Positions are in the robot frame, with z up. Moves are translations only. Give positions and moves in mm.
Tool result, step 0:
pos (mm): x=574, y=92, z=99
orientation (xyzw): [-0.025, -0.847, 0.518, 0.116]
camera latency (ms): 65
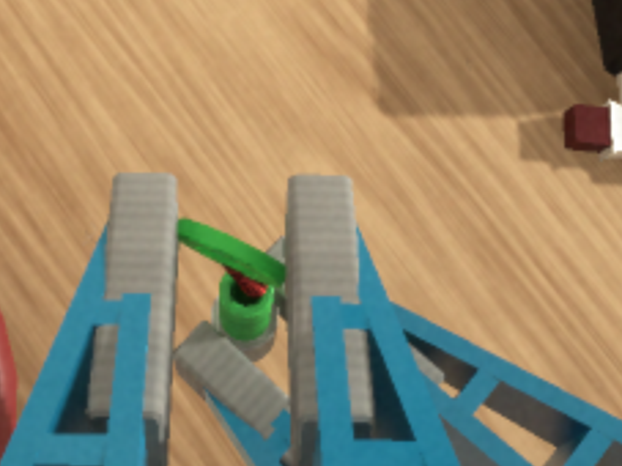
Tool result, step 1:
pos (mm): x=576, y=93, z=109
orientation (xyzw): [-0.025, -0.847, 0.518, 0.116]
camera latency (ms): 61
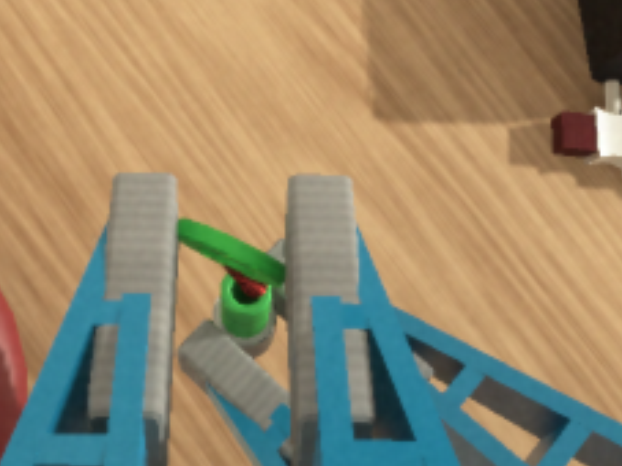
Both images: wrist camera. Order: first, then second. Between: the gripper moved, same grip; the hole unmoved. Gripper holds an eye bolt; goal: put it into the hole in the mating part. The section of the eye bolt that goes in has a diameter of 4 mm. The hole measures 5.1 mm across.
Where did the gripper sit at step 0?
x=574, y=92, z=99
